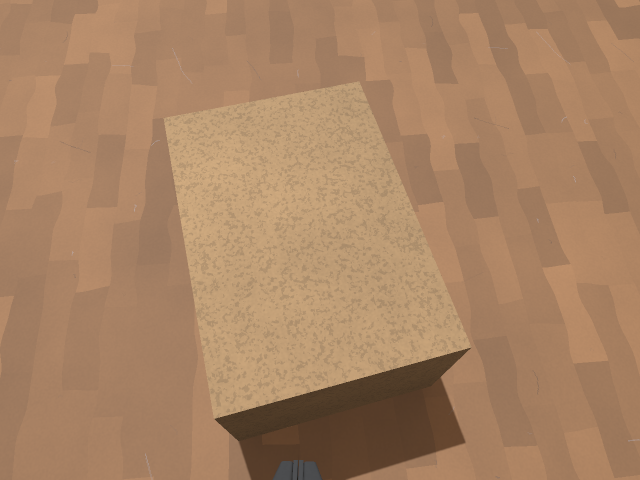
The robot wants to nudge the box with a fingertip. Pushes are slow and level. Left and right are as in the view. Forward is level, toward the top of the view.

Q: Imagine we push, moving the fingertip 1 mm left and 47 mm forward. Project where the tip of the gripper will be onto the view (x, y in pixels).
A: (299, 290)

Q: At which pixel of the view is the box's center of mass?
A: (300, 255)

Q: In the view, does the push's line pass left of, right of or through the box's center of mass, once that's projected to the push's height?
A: Through it

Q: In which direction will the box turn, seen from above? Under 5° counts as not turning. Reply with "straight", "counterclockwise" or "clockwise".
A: straight

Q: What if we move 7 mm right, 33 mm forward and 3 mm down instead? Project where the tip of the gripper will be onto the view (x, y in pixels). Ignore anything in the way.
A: (328, 341)

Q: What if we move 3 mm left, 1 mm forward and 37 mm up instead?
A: (275, 456)
